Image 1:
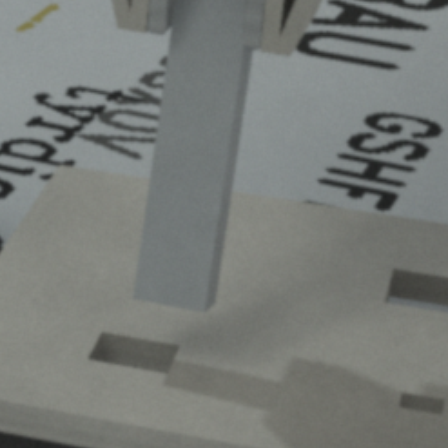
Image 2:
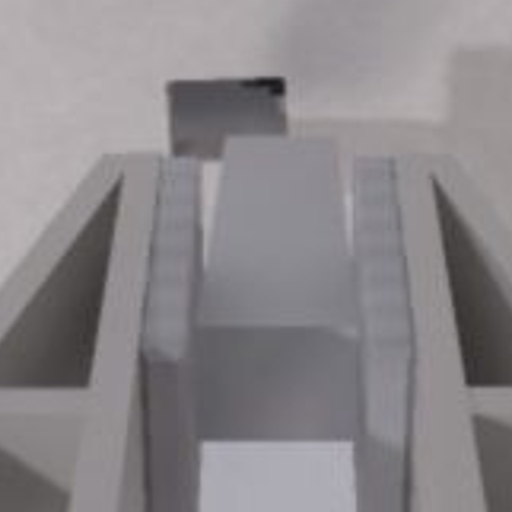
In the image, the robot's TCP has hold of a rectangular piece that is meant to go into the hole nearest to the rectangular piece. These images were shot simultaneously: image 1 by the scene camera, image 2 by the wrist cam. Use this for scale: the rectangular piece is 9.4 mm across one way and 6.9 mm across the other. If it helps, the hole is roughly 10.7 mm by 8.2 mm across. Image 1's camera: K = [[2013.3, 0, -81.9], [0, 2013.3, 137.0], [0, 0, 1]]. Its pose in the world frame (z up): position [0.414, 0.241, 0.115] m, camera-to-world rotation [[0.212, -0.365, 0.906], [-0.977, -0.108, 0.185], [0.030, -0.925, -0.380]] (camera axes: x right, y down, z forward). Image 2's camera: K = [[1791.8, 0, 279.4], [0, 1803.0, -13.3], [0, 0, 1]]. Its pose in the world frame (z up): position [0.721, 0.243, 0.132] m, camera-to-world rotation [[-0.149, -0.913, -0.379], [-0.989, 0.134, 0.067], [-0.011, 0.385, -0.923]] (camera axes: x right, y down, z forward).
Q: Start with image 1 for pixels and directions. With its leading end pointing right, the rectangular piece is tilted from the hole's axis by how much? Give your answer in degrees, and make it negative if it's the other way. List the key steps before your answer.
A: Leading end at (174, 301)
30 mm back along its center line: (207, 71)
If it were straight, that would be at (193, 83)
The difference has a component of 14.2 px right
At about 8.08 px/mm, that's 14.2 / 8.08 = 1.8 mm
Its back end leans asin(1.8 / 30) = 3° that way, so its leading end points left
Answer: -3

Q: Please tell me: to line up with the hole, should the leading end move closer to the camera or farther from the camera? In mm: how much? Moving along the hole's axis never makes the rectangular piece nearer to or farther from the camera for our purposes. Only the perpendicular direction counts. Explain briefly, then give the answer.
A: Image 1: leading end at (174, 301), hole at (134, 352)
Image 2: leading end at (281, 176), hole at (227, 120)
Let g be the gap along the axis, d the offset away from image 1's camera, and s the offset to the right in image 1
s ≈ 4.6 mm
In image 1 it looks 7.0 mm out along the axis: 0.88 g + 0.47 d = 7.0
In image 2 it looks 4.3 mm out along the axis: 0.45 g - 0.85 d - 0.27 s = 4.3
Solving: g = 8.9 mm, d = -1.8 mm
Answer: Farther, 1.8 mm

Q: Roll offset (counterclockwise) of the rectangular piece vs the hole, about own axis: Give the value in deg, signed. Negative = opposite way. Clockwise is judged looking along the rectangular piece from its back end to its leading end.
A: -3

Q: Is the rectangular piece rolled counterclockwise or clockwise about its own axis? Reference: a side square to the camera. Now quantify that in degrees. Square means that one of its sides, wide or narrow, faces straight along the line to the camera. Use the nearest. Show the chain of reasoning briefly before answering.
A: Across its leading end, its midline runs from (139, 294) to (210, 308)
Square to the camera, that would run from (138, 295) to (210, 306)
So it's rolled about 11° clockwise
Answer: Clockwise, 11°

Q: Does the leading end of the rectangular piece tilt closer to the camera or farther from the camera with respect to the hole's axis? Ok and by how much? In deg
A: Closer, 14°
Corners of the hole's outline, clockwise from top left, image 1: (101, 331), (180, 345), (167, 373), (87, 359)
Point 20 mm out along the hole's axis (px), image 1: (145, 214)
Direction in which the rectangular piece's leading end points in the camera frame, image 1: [-0.12, 0.98, 0.15]
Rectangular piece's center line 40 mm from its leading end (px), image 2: (277, 331)
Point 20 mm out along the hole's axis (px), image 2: (218, 235)
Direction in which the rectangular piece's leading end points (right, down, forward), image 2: [0.01, -0.14, 0.99]
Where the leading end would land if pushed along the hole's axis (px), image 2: (282, 128)
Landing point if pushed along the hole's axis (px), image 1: (169, 362)
